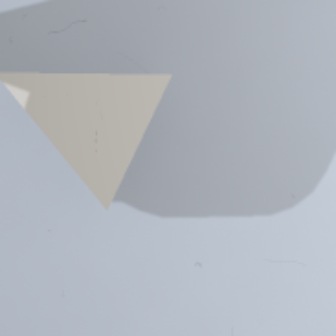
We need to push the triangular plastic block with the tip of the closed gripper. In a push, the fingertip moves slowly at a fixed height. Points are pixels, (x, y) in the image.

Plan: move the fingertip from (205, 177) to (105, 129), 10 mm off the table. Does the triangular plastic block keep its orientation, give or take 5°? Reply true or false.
true
